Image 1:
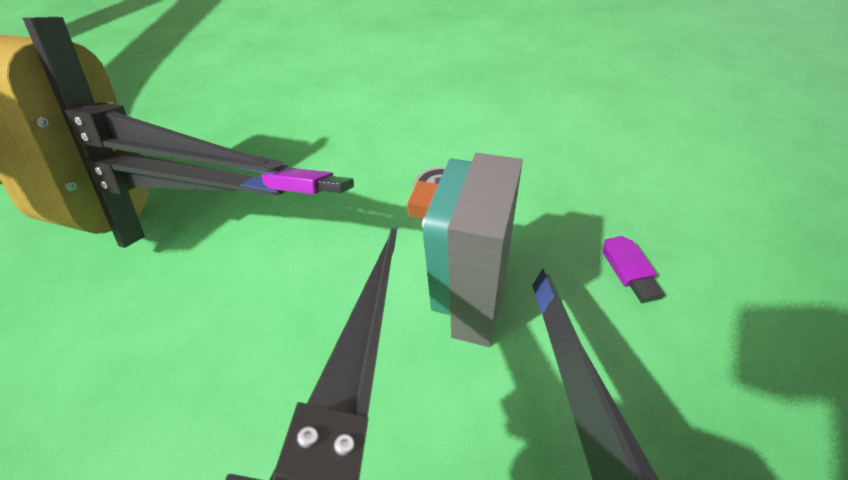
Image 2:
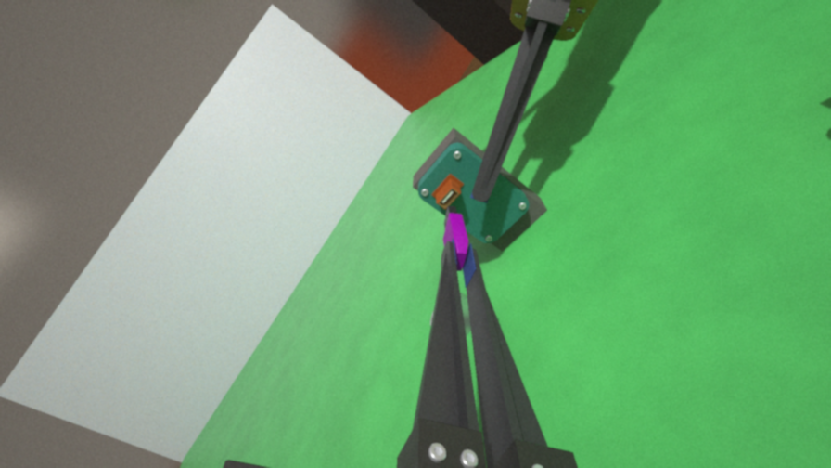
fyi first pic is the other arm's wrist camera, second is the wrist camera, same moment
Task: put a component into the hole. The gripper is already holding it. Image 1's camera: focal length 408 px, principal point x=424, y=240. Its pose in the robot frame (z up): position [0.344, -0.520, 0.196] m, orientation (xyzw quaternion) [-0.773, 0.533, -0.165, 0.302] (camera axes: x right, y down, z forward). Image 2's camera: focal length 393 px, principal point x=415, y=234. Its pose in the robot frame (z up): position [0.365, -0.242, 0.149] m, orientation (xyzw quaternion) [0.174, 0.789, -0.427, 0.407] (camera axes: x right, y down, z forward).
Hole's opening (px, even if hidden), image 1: x=412, y=197
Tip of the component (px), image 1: x=347, y=185
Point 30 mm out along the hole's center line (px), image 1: x=351, y=187
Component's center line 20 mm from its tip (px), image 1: x=309, y=181
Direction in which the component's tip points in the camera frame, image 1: [0.94, 0.14, -0.30]
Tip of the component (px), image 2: x=449, y=215
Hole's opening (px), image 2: x=448, y=198
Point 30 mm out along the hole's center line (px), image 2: x=451, y=222
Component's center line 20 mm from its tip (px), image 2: x=453, y=235
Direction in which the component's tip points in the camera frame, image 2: [-0.04, -0.56, 0.83]
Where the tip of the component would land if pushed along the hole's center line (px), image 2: x=447, y=192
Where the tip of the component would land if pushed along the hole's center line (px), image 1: x=409, y=196
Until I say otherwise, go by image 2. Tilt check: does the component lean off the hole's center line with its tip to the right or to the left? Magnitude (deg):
Left, 2.9°
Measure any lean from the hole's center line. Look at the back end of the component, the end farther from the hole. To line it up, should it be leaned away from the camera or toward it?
Toward it
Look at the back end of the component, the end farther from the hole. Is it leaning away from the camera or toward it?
Away
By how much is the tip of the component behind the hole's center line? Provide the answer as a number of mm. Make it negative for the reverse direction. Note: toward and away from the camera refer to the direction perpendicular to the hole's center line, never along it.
-4.5
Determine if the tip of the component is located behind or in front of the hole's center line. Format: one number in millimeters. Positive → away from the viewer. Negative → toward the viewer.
-4.5
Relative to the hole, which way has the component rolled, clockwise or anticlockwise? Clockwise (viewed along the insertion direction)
Anticlockwise
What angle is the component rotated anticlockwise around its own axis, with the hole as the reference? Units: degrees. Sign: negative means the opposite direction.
28.5
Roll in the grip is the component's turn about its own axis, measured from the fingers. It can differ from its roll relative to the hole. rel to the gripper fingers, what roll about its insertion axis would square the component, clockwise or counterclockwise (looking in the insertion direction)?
clockwise
